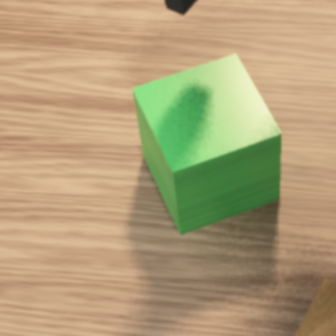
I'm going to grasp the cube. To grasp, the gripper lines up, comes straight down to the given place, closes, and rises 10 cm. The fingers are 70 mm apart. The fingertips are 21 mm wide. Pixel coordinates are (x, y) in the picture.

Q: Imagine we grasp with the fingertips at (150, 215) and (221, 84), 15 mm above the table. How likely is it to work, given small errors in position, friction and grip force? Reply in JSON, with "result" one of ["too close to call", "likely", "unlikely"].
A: {"result": "too close to call"}
